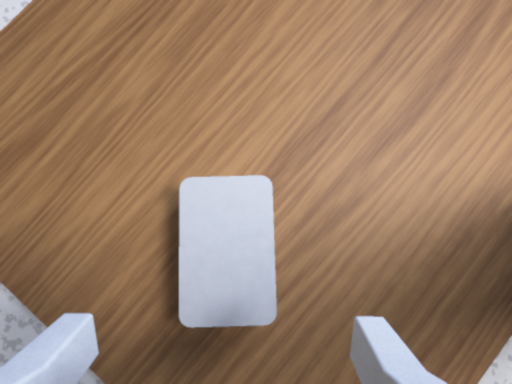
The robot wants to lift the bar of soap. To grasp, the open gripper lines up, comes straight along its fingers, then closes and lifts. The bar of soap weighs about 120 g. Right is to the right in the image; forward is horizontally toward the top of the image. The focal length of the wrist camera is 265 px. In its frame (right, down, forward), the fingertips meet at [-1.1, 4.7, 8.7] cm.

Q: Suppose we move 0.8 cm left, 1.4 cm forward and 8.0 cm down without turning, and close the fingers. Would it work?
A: Yes.

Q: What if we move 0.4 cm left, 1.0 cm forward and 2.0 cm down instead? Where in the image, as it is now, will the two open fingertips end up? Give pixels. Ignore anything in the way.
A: [118, 287] and [323, 289]

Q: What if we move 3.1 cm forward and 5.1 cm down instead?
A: [156, 232] and [314, 234]

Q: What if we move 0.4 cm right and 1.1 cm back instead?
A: [106, 372] and [366, 375]
